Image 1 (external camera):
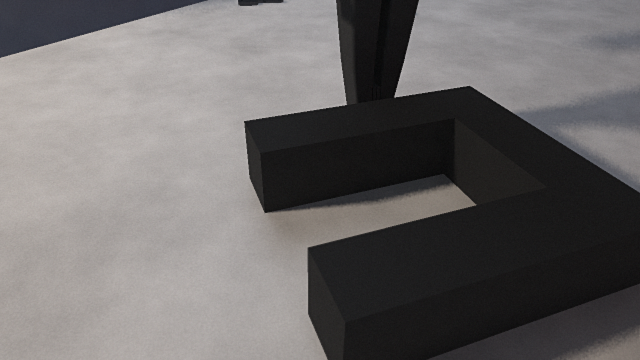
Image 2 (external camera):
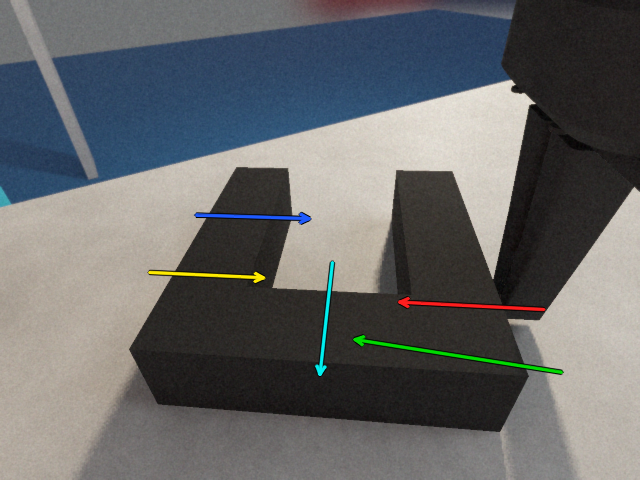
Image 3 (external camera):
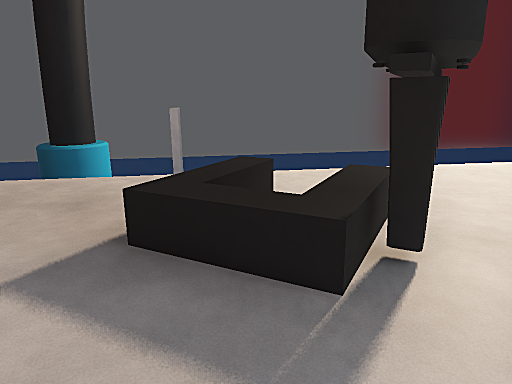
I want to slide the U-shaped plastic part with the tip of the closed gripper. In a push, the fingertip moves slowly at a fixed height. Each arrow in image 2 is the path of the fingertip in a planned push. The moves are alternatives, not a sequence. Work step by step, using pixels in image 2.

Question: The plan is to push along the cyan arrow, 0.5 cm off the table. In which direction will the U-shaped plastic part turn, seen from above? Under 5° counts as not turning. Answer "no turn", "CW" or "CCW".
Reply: Center of mass: [332, 279]
Path: [332, 262] to [320, 374]
Looking along the push, its line passes 0.2 cm right of the center of mass.
That leaves almost no lever to turn it.
Answer: no turn

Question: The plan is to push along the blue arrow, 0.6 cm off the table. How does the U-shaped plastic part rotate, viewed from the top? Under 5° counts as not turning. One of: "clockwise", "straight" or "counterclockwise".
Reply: Center of mass: [332, 279]
Path: [196, 215] to [308, 218]
Looking along the push, its line passes 6.0 cm left of the center of mass.
Pushing on the left turns it clockwise.
Answer: clockwise

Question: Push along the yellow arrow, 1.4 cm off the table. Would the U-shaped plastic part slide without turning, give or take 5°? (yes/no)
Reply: Center of mass: [332, 279]
Path: [149, 272] to [263, 277]
The line of the push goes through the center of mass.
That leaves almost no lever to turn it.
Answer: yes

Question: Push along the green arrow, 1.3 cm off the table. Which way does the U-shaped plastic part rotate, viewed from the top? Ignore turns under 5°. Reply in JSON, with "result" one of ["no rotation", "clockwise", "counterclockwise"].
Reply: Center of mass: [332, 279]
Path: [561, 372] to [355, 339]
Looking along the push, its line passes 2.8 cm left of the center of mass.
Pushing on the left turns it clockwise.
Answer: {"result": "clockwise"}
